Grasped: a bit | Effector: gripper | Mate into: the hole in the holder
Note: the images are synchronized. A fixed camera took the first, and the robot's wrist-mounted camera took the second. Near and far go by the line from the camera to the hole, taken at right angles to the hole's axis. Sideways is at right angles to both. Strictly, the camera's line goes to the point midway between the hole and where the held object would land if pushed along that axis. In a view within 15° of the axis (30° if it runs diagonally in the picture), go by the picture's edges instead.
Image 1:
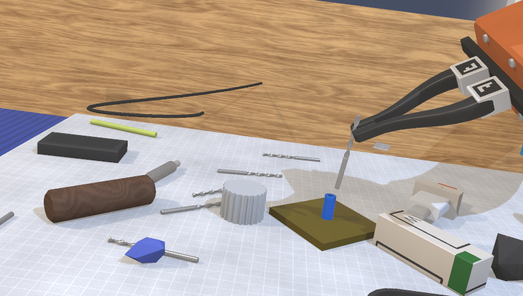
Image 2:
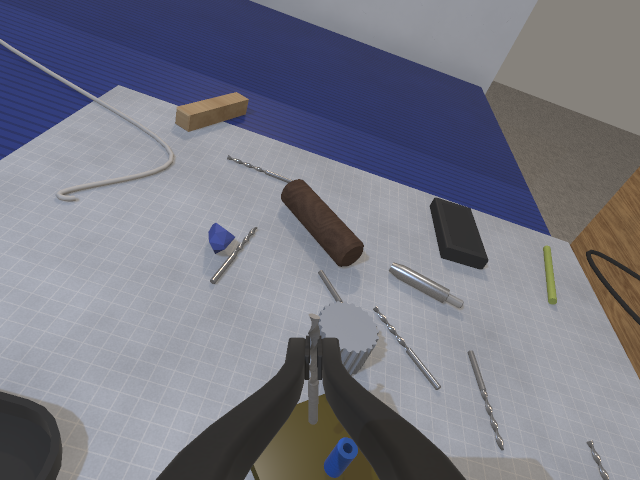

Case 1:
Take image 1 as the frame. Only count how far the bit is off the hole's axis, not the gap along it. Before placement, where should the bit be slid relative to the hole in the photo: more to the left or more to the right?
It should be slid more to the left.
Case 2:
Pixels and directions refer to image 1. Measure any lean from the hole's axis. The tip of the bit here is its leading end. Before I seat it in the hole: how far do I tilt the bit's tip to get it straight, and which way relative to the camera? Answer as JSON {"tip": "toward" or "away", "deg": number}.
{"tip": "toward", "deg": 16}
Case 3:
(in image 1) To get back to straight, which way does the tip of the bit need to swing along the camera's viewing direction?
Toward the camera
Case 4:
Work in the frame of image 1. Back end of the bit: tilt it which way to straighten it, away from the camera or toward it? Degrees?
Away from the camera, 16°
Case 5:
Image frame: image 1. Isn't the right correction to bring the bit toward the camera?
No
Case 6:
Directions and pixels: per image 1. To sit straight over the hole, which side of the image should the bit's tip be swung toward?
Right
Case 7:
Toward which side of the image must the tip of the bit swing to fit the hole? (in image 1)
Right
